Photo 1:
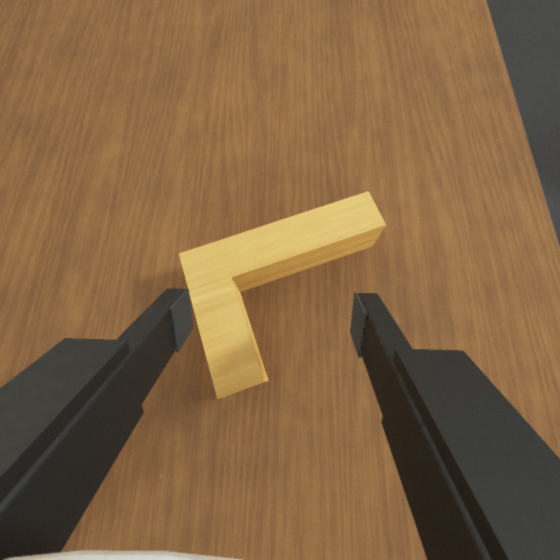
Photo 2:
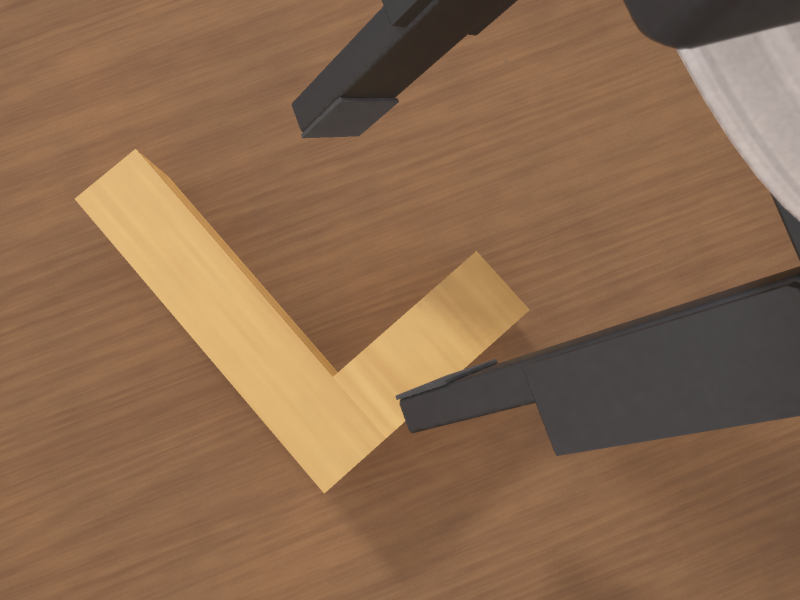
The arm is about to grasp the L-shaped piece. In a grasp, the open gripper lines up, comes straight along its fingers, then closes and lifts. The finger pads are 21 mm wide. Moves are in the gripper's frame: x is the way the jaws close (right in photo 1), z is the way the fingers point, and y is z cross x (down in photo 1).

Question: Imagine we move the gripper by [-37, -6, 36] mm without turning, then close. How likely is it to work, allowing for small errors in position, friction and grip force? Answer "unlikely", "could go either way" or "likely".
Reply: could go either way

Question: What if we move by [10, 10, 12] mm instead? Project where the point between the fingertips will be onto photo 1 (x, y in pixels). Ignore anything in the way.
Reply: [291, 317]

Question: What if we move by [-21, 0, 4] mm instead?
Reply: [229, 305]
